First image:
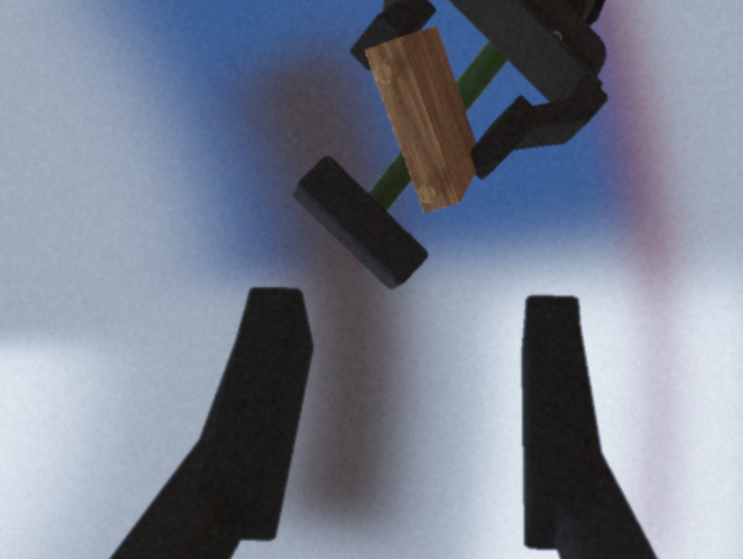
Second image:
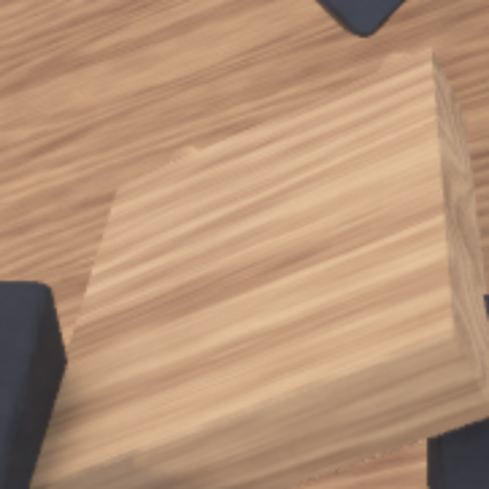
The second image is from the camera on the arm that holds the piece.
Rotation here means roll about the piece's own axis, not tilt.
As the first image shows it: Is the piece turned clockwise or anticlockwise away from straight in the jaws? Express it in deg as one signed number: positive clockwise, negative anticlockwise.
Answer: 28
